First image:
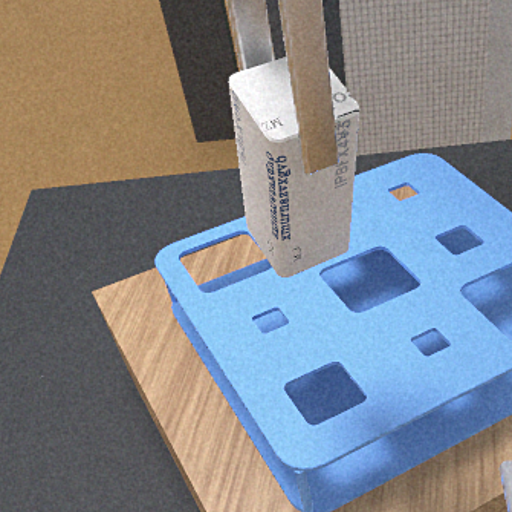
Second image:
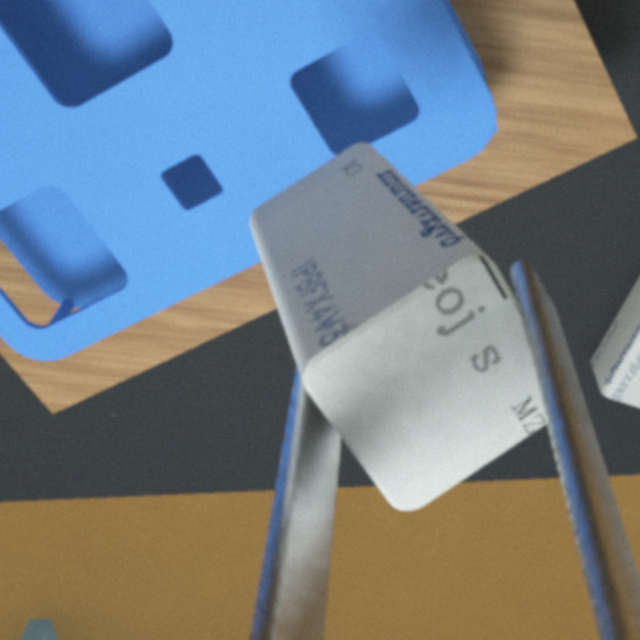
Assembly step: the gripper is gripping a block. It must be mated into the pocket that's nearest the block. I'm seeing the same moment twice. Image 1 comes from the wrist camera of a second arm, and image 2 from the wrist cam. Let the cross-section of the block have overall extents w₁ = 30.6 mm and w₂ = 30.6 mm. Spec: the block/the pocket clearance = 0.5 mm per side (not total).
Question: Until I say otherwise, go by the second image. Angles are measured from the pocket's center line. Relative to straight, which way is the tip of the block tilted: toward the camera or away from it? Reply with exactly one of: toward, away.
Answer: away
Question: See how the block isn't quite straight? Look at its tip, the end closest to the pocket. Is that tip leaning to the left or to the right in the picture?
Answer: Left
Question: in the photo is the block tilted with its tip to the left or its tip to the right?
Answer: left
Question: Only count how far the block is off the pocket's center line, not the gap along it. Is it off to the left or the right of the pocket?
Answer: right
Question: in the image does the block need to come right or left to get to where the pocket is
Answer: left
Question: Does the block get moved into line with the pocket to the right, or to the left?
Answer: left
